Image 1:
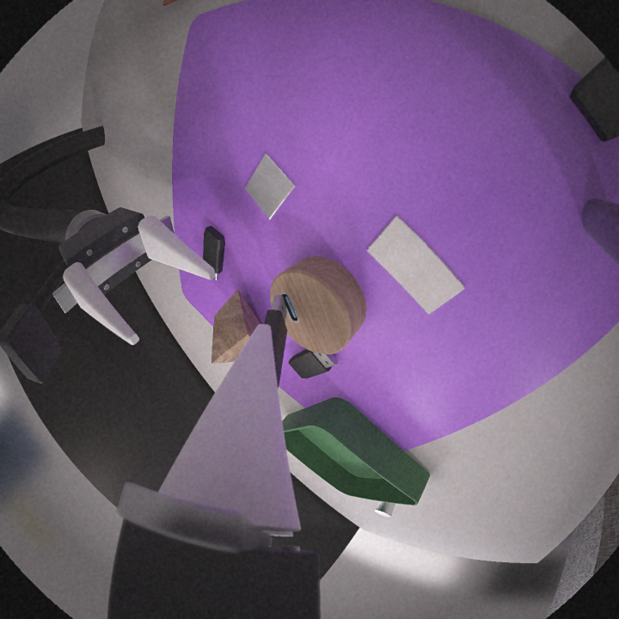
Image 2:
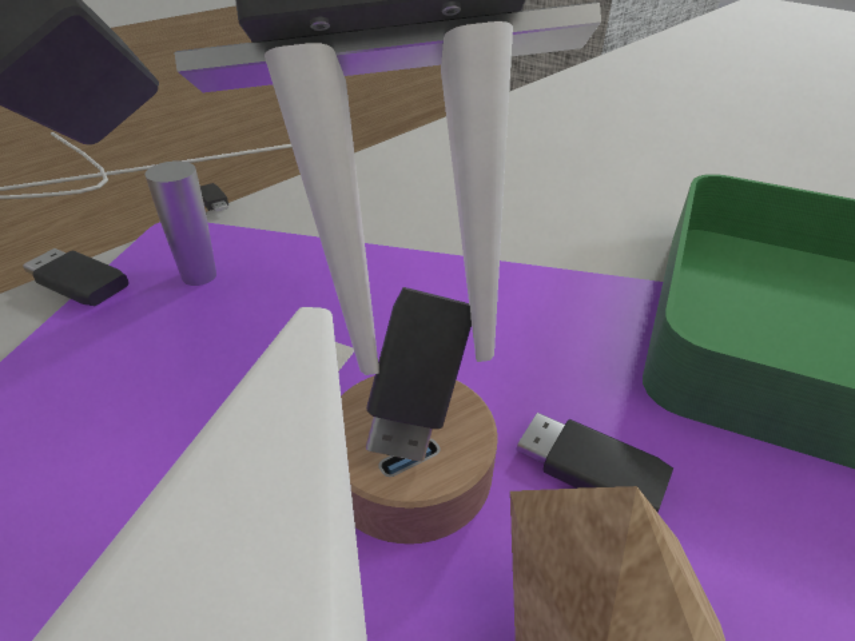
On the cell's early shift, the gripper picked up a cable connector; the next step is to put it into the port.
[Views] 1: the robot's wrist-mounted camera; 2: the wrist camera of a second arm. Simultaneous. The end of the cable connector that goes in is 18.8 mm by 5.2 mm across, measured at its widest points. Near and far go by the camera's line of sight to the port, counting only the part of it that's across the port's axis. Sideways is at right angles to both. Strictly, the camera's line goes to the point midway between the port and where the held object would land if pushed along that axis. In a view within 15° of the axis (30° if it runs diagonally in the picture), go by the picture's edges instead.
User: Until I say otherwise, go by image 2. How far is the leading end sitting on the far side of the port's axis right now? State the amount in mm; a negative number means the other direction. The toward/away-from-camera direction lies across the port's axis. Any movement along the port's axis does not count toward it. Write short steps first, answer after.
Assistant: Image 2: leading end at [394, 453], port at [409, 457]
Image 1: leading end at [280, 304], port at [289, 307]
Let g be the gap along the axis, d the offset away from image 2's camera, and s the offset to the right in image 2
s ≈ -4.7 mm
In image 2 it looks 1.1 mm out along the axis: 0.61 g + 0.79 d + 0.02 s = 1.1
In image 1 it looks 2.9 mm out along the axis: 0.8 g - 0.35 d + 0.49 s = 2.9
Solving: g = 5.4 mm, d = -2.6 mm
So: -2.6
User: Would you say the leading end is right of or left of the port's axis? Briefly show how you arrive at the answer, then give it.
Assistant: Leading end at [394, 453], port at [409, 457]
Gap along the axis ≈ 5.3 mm
Pushed straight in, it lands at [395, 464]
Its miss has a component of 14.8 px left
Scale that way ≈ 3.13 px/mm
Offset = 14.8 / 3.13 = 4.7 mm
So: Left
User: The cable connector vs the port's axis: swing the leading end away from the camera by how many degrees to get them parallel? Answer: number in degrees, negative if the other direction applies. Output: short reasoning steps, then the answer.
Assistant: If it were straight, the cable connector would be seen about 38° from end-on
It's seen about 69° from end-on
Its rear end leans 69 - 38 = 31° away from the camera, so its leading end points toward the camera
So: 31
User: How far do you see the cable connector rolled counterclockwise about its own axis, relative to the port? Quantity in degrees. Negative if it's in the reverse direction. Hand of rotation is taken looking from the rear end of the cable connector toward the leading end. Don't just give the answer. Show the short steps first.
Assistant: Across its leading end, its midline runs from [365, 448] to [423, 459]
Matched to the port, that would run from [369, 454] to [418, 453]
So it's rolled about 27° clockwise
So: -27
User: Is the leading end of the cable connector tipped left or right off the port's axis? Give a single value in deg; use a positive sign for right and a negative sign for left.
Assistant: -15
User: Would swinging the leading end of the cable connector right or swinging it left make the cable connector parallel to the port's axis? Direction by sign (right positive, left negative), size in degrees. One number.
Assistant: 15
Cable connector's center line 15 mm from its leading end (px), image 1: [276, 326]
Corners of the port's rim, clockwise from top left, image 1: [280, 294], [287, 293], [298, 321], [292, 320]
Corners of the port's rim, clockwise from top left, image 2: [379, 463], [430, 438], [439, 450], [387, 476]
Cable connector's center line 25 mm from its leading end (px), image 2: [415, 378]
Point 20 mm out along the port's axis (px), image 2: [409, 415]
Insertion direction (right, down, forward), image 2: [-0.02, 0.77, 0.64]
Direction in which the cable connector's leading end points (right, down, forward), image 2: [-0.26, 0.96, 0.14]
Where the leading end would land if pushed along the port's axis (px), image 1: [286, 300]
